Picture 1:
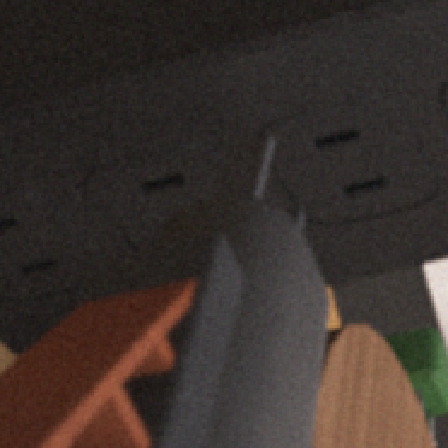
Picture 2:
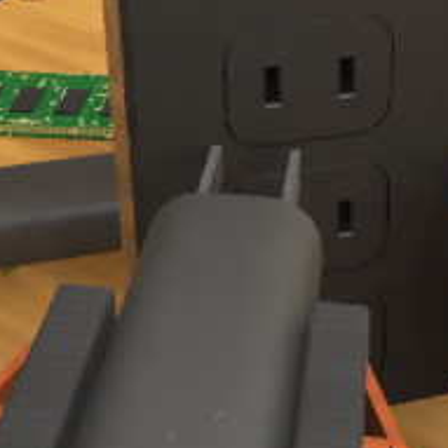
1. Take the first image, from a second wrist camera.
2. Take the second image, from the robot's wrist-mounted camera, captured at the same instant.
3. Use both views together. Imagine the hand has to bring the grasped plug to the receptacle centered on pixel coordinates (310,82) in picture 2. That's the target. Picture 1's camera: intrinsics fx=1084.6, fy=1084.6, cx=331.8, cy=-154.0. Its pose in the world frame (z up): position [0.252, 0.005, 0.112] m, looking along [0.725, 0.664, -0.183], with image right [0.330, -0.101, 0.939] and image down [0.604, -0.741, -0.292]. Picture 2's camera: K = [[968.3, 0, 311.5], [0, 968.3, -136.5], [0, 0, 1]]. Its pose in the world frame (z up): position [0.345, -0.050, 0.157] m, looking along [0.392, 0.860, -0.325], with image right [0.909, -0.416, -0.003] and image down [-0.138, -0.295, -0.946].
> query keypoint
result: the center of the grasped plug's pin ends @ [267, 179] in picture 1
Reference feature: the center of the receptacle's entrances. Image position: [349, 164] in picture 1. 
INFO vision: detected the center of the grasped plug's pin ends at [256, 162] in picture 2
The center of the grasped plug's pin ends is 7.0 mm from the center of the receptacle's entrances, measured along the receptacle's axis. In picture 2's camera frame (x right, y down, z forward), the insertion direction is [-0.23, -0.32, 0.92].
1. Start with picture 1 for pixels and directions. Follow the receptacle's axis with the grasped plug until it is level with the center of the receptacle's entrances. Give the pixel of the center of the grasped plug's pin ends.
[268, 139]
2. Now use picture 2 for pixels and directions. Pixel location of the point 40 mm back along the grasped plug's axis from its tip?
[207, 370]
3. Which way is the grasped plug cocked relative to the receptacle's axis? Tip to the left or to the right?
right
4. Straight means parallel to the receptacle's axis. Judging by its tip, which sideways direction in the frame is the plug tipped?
Right
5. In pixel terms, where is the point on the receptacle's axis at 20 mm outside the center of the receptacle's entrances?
[340, 153]
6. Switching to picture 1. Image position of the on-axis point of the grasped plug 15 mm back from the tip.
[250, 251]
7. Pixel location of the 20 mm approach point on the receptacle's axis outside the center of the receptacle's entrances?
[356, 286]
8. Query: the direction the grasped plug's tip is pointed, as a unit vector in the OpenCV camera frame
[0.10, -0.34, 0.93]
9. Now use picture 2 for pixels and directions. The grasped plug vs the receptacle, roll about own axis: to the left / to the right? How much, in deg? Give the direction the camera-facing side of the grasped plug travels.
0°
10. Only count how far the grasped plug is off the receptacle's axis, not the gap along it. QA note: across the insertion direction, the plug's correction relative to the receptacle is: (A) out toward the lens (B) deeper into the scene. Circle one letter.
A
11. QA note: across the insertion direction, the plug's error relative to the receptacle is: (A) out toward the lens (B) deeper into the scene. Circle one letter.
B
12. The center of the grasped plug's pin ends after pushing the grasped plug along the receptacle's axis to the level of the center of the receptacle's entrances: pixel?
[249, 137]
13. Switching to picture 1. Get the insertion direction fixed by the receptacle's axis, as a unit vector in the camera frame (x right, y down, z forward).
[-0.03, -0.61, 0.79]
